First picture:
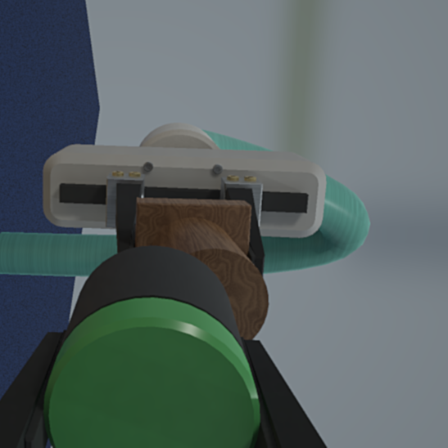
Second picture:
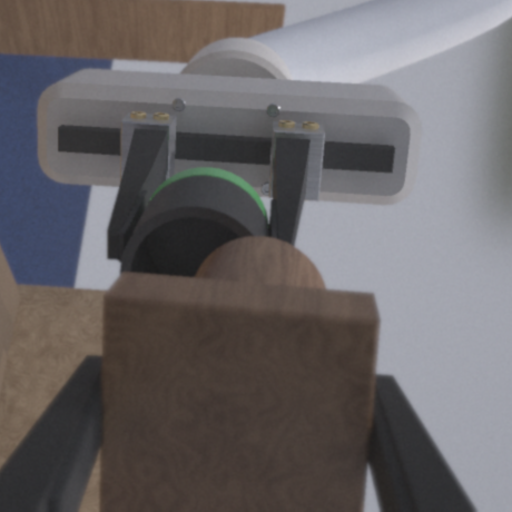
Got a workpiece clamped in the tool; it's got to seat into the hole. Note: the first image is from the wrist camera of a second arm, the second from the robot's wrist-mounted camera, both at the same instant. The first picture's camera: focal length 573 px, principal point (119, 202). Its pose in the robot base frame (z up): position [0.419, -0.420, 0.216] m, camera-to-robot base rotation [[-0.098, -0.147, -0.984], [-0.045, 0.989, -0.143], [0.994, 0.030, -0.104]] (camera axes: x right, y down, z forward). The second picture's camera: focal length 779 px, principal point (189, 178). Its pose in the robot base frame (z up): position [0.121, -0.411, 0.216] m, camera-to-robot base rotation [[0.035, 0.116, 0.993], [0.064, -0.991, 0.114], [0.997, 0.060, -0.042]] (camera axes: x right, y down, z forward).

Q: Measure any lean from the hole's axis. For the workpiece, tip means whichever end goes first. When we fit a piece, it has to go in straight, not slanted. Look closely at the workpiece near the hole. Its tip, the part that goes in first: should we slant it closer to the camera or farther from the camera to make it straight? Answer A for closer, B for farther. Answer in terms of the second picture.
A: A
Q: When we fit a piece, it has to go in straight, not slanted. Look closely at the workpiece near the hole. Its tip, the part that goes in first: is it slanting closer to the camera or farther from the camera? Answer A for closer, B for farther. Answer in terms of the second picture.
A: B
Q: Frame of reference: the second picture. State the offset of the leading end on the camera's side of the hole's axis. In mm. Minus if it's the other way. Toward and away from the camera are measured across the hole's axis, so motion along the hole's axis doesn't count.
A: 4
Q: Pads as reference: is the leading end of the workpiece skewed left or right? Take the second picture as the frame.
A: Right
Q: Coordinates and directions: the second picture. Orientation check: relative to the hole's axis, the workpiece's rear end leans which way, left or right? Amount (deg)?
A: 4° left
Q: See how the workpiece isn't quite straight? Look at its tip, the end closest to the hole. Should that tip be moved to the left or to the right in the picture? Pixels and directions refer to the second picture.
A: Left
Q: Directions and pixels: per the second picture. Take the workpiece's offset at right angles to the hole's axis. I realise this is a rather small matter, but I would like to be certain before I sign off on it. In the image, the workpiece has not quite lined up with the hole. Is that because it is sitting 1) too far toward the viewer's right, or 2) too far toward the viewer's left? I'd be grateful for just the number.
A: 1
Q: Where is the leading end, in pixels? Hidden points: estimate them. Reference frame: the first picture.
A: (212, 303)
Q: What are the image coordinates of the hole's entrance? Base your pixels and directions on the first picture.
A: (152, 320)
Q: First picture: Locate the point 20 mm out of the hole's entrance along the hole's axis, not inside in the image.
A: (153, 285)
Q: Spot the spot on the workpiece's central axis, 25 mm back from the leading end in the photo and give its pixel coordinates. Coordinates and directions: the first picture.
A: (199, 274)
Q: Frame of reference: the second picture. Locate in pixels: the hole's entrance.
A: (193, 278)
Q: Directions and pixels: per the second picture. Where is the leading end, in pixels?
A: (258, 302)
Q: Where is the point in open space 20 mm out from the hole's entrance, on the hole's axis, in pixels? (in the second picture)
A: (184, 316)
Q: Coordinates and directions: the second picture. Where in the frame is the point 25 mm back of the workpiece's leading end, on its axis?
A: (248, 352)
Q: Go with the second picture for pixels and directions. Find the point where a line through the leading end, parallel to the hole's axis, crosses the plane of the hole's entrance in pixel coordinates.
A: (259, 270)
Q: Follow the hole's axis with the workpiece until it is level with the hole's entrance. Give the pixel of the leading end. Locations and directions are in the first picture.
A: (219, 335)
